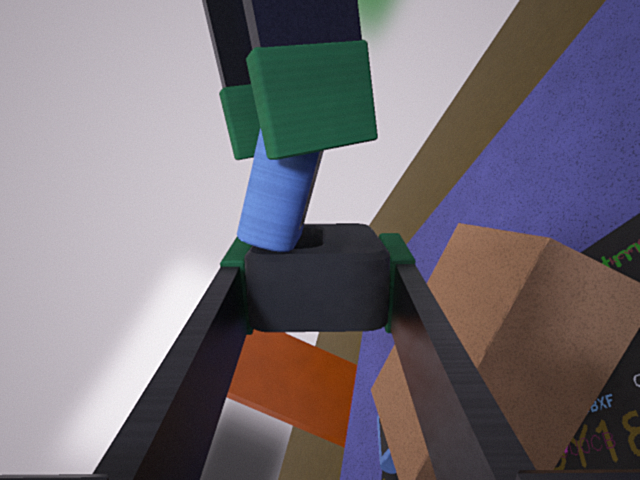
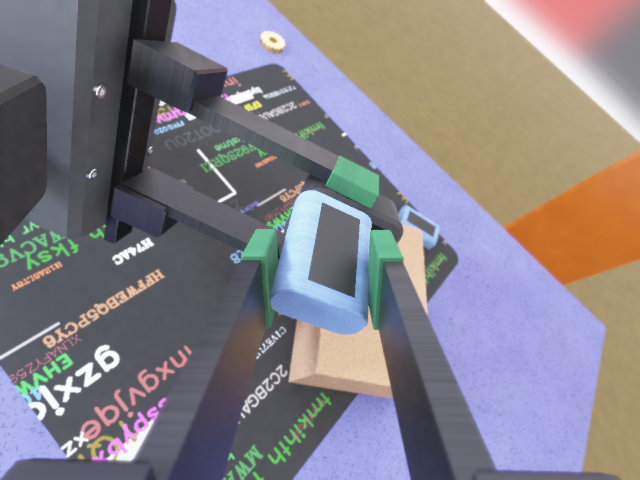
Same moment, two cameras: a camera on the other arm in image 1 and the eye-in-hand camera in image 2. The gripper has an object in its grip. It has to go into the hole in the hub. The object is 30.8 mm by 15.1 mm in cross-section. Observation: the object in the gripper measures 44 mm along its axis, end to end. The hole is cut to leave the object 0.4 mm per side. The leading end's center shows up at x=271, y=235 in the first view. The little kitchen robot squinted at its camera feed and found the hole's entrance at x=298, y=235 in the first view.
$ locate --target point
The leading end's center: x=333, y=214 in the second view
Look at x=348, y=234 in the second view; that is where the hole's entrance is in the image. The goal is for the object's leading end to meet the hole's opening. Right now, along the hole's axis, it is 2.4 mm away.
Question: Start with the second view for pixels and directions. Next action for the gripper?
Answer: Swing the object's rear end 7 degrees right and 15 degrees closer to the camera, pivoting on its leading end. Roll it 3 degrees counterclockwise, as seen from its rear end. Shift the object 5.8 mm right and 10.9 mm farther from the camera. Then push it straight in.
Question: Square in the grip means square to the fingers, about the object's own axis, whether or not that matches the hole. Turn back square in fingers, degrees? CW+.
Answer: -27°
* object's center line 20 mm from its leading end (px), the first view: x=289, y=166
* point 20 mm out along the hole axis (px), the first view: x=296, y=171
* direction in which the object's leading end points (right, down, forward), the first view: [-0.27, 0.94, 0.21]
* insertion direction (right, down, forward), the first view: [0.02, 0.97, 0.24]
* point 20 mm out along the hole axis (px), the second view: x=351, y=263
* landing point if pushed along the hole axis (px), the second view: x=333, y=211
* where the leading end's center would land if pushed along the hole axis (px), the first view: x=272, y=243
